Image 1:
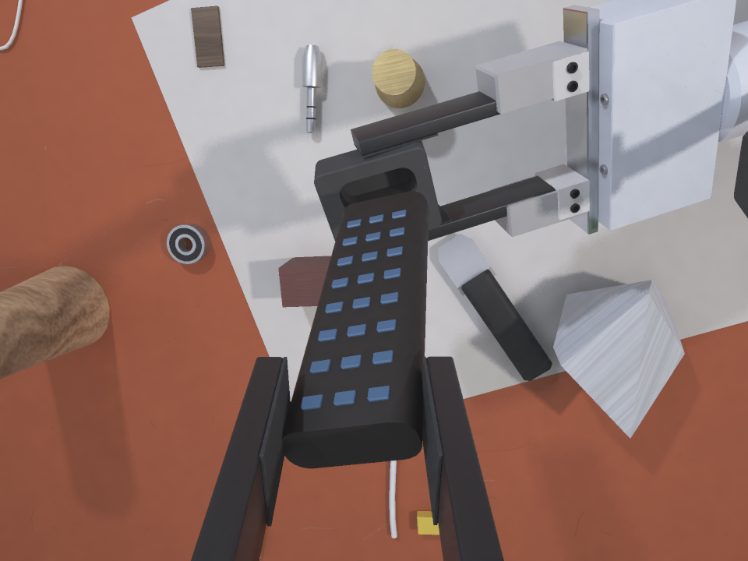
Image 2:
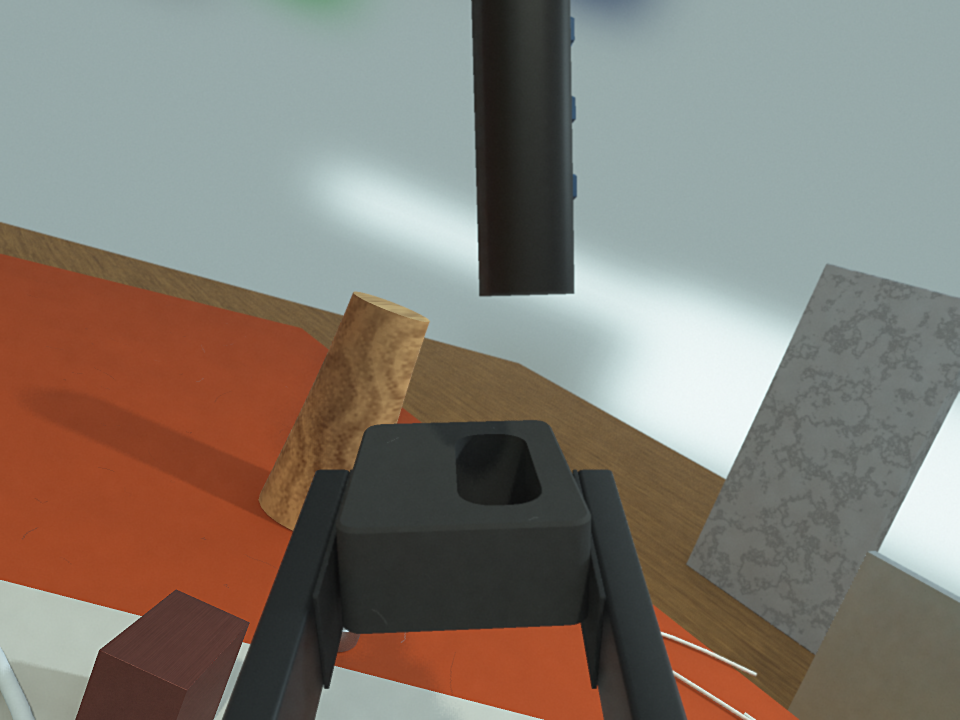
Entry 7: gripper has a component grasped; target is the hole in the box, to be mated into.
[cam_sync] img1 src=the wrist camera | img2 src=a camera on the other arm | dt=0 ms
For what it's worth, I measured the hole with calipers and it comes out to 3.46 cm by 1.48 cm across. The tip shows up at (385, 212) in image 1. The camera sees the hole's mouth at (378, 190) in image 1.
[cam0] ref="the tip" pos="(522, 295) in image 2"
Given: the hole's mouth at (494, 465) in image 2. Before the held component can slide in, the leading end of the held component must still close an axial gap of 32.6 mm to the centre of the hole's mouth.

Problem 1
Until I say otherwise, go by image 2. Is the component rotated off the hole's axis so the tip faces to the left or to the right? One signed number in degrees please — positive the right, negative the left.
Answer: +1

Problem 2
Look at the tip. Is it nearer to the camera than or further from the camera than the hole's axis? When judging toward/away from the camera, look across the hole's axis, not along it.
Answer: nearer

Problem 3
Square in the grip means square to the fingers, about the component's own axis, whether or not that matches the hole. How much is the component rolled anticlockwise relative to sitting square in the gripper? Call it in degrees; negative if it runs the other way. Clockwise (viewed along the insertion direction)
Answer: +17

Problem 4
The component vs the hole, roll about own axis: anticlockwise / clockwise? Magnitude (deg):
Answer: 1 degree anticlockwise

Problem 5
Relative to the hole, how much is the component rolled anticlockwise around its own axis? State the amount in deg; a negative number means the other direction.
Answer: +1

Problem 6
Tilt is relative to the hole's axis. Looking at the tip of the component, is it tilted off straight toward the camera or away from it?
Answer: Toward

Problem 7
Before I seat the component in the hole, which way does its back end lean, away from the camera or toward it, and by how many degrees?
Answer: Away from the camera, by 9 degrees.
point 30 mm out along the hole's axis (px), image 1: (382, 221)
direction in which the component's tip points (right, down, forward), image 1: [0.09, -0.59, 0.80]
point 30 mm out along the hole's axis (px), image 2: (494, 308)
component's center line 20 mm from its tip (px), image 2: (520, 179)
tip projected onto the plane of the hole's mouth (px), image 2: (521, 469)
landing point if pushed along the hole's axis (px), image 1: (380, 179)

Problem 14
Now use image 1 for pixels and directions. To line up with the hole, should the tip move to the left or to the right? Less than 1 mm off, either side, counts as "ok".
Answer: left

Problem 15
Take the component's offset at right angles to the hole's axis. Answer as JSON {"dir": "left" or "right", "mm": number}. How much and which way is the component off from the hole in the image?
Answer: {"dir": "right", "mm": 1.6}

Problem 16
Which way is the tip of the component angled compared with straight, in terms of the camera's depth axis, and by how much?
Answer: Toward the camera, 2°

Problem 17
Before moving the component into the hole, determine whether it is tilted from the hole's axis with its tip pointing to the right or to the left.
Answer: right
